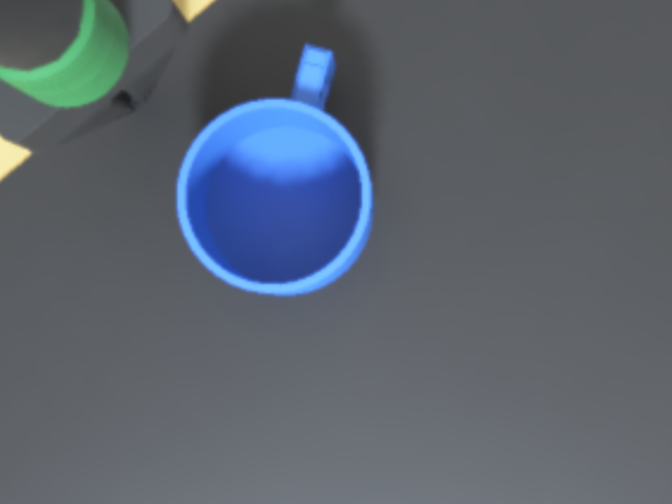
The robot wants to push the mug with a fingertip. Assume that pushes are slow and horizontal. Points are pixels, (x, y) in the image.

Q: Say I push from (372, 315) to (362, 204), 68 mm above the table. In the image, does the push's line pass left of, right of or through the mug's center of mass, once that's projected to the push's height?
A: Right of it

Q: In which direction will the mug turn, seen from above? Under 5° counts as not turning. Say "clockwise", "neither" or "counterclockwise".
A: counterclockwise
